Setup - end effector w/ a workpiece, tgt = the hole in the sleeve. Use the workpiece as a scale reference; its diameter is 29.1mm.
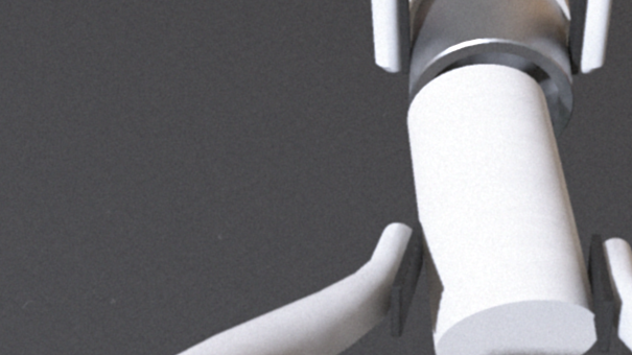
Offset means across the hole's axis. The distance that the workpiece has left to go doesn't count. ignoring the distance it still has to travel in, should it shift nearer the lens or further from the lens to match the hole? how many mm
further from the lens, 3 mm

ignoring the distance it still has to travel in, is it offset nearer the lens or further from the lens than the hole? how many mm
nearer the lens, 3 mm

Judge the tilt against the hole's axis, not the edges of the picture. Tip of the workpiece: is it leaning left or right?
Left.

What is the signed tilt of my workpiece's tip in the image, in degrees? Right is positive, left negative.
-6°

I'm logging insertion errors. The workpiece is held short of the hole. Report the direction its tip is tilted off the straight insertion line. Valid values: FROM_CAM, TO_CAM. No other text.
TO_CAM

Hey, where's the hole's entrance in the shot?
(491, 107)

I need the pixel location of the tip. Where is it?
(477, 116)

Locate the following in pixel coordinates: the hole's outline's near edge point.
(489, 52)

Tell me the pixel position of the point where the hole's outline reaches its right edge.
(559, 105)

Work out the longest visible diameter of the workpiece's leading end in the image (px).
139 px

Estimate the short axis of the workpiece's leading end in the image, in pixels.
94 px

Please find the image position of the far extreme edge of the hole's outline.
(492, 156)

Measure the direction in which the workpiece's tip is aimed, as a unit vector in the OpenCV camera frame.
[-0.13, -0.84, 0.53]

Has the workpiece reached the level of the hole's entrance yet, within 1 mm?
No

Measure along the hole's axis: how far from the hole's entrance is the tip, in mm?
6 mm

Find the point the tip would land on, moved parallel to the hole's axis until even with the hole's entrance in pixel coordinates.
(476, 96)
